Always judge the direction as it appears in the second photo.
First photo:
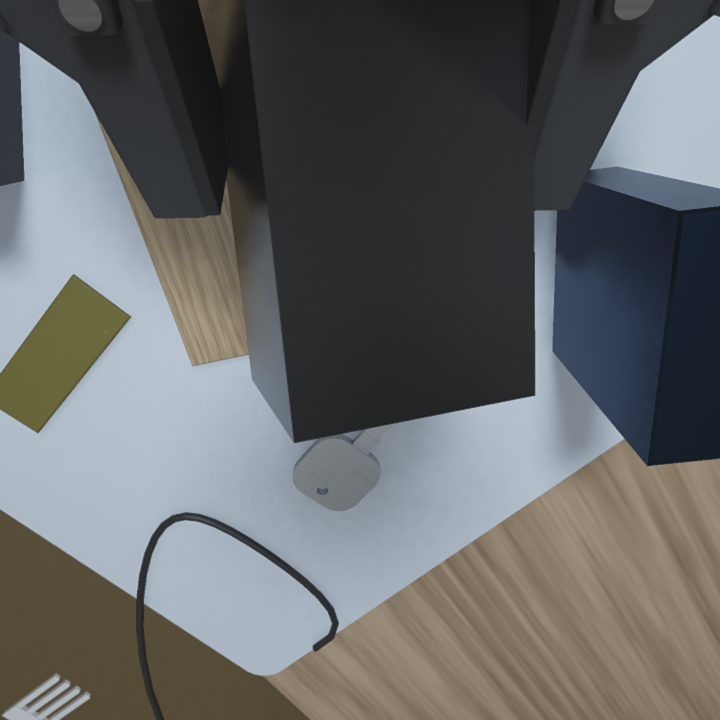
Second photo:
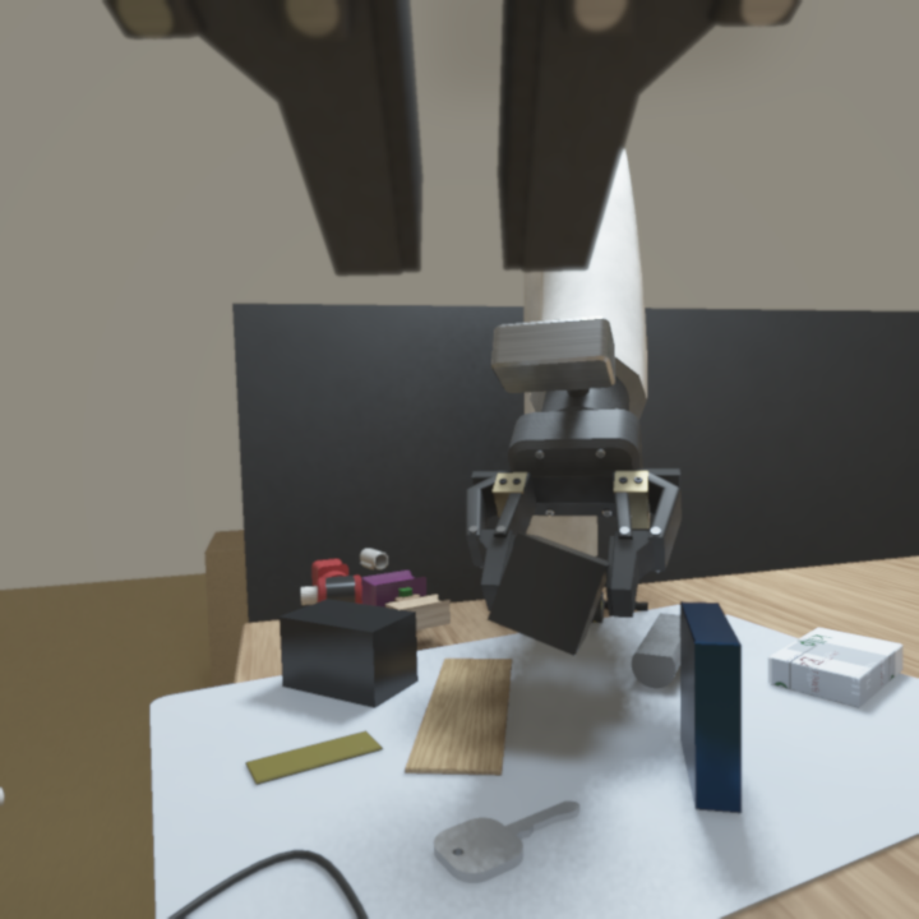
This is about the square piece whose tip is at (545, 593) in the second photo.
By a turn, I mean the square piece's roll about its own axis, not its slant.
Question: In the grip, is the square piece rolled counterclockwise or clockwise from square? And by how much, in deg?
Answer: 19° clockwise

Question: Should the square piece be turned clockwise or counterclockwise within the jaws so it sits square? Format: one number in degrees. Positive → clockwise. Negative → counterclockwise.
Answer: -19
